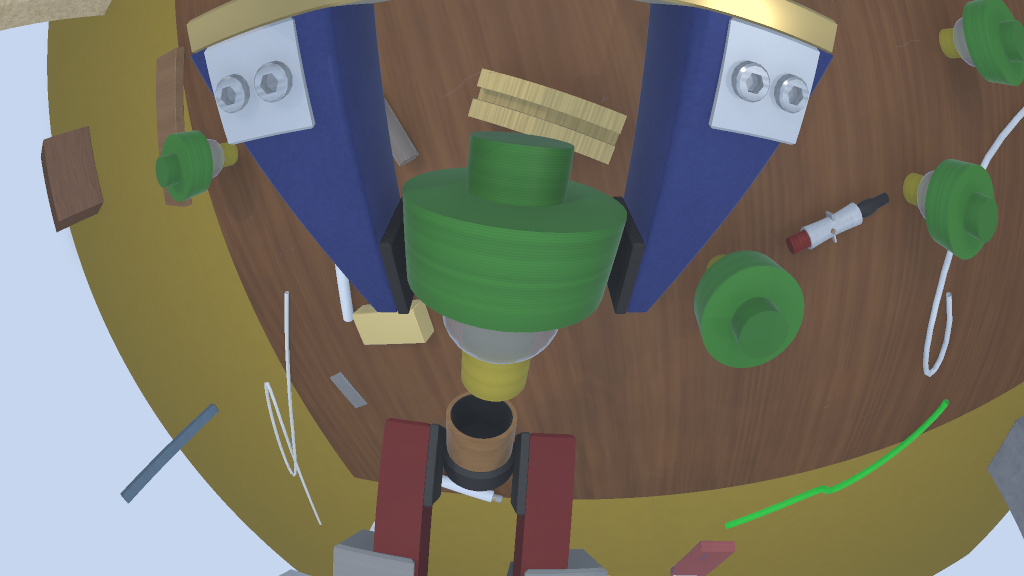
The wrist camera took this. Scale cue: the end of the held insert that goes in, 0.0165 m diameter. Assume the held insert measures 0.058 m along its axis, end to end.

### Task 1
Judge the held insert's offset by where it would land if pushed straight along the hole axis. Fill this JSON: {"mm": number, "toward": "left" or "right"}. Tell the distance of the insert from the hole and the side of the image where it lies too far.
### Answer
{"mm": 2, "toward": "right"}

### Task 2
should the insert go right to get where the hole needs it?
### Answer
no

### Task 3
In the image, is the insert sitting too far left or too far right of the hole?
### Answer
Right

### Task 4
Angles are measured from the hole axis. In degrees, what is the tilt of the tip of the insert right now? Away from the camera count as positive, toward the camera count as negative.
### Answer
+2°

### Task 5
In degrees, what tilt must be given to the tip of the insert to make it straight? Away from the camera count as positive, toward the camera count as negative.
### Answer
-2°

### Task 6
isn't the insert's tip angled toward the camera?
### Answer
no
